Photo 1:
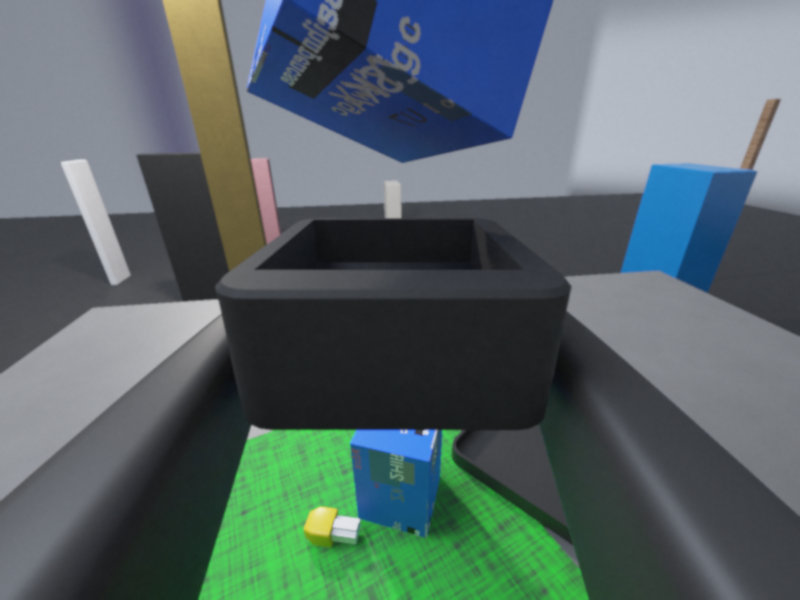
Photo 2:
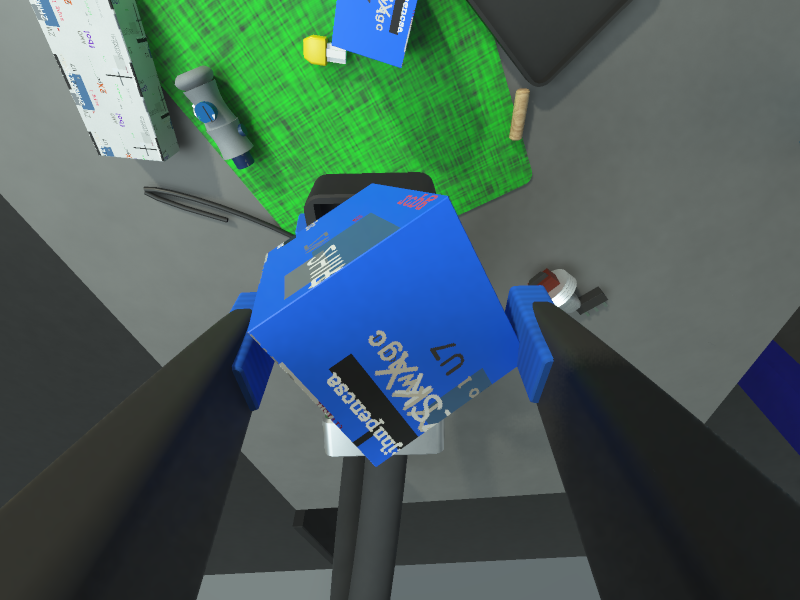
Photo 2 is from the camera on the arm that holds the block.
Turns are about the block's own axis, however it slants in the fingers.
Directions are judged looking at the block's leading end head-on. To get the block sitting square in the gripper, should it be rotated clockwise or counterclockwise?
counterclockwise
